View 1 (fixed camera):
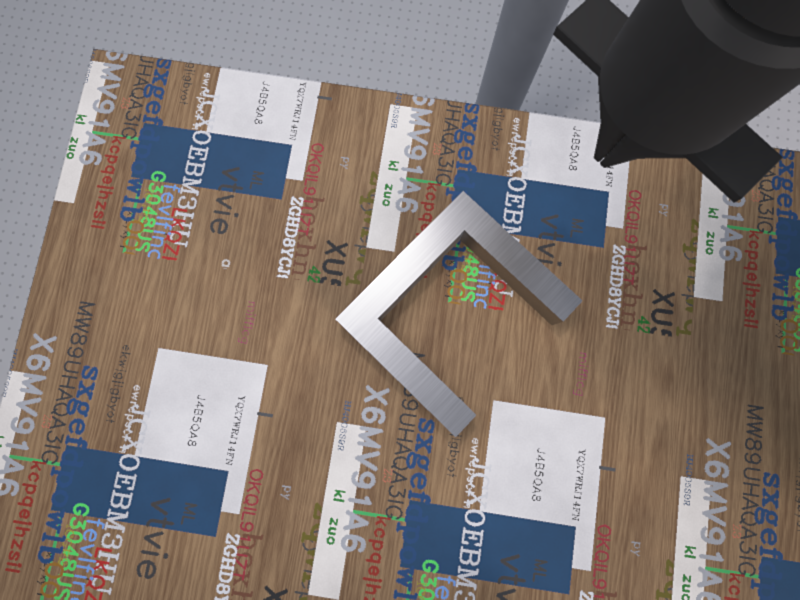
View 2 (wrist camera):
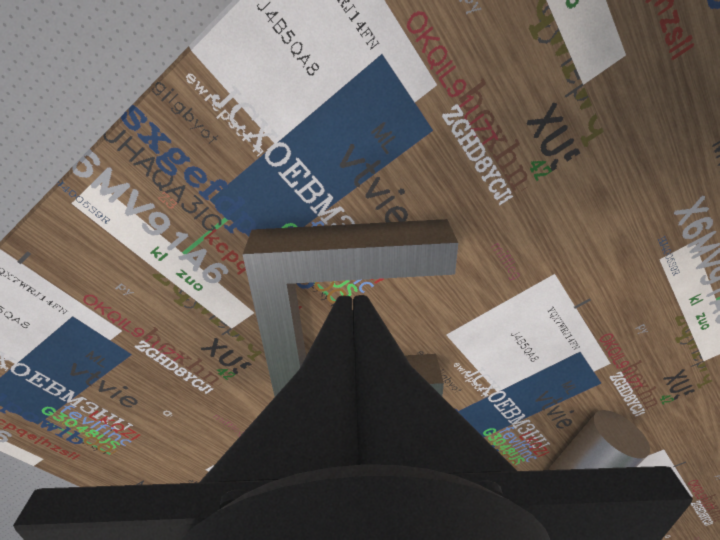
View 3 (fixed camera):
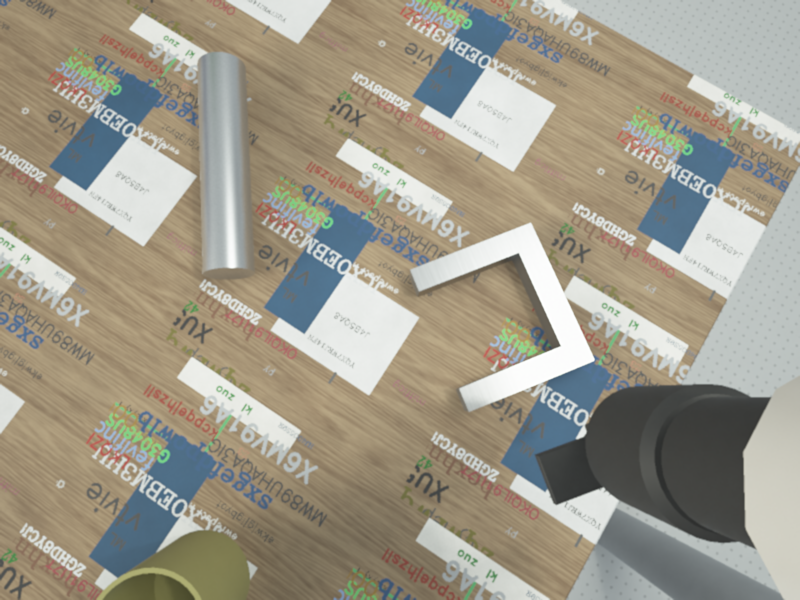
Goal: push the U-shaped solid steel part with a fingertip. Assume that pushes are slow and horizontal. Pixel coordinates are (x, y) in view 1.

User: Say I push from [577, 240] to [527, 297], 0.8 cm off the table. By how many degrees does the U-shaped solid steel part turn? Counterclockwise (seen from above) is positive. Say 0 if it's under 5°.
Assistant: -10
